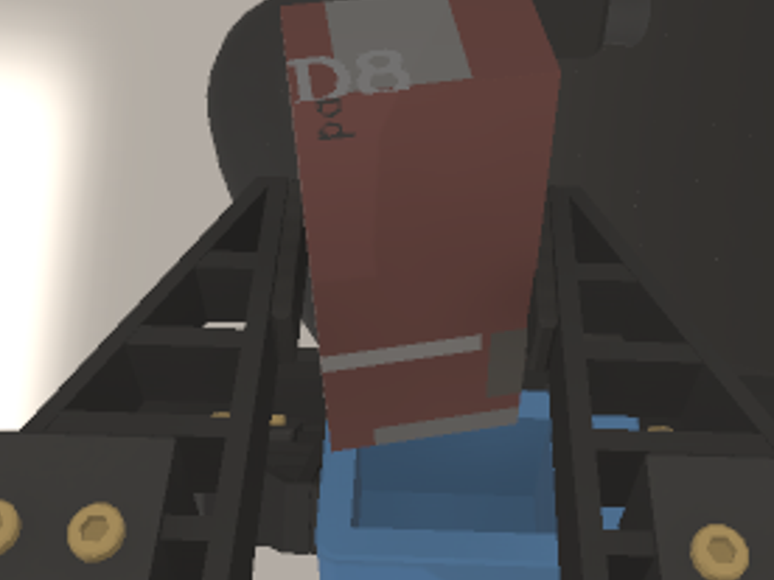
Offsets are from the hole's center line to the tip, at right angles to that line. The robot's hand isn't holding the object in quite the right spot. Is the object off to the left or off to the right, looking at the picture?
It's off to the left.
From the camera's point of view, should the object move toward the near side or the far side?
Toward the near side.
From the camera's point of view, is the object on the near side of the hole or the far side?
The far side.
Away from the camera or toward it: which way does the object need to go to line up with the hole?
toward
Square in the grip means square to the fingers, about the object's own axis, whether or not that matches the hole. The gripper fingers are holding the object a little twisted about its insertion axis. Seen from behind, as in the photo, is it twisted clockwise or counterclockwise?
Counterclockwise
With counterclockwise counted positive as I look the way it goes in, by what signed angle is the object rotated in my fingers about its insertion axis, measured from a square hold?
11°
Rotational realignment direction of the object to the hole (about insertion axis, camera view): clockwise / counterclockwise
clockwise
